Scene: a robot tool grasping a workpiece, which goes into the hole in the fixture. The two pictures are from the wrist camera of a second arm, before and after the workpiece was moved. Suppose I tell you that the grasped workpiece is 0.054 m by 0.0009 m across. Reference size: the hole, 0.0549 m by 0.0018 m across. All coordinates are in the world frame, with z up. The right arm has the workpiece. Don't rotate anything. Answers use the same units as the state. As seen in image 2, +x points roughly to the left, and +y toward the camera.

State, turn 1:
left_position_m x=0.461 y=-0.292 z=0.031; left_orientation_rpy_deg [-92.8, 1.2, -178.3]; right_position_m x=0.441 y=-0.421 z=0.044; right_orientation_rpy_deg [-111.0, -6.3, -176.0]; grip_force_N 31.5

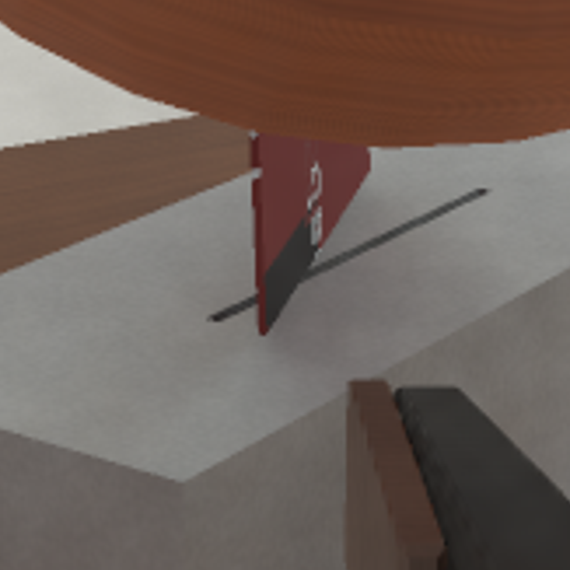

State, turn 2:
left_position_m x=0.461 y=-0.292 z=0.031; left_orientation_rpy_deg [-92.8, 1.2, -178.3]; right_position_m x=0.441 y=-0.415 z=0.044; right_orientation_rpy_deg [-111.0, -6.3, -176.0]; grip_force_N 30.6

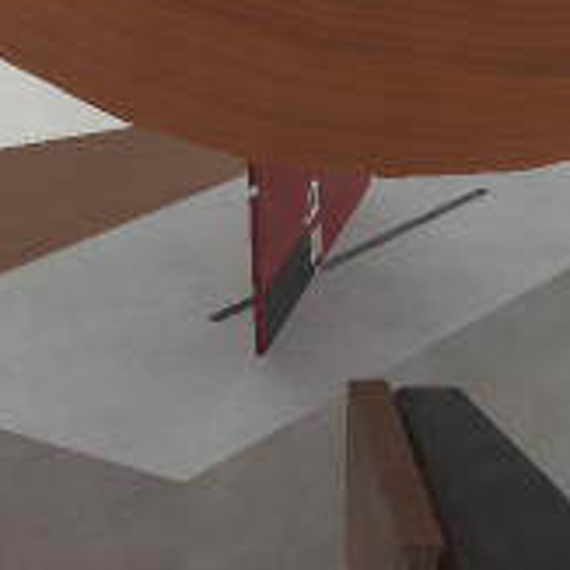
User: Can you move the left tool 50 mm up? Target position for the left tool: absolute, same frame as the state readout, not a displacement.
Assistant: x=0.461 y=-0.292 z=0.081

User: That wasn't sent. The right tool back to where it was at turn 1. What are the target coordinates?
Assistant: x=0.441 y=-0.421 z=0.044

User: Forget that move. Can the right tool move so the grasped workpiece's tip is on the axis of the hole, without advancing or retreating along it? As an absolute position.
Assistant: x=0.436 y=-0.422 z=0.044
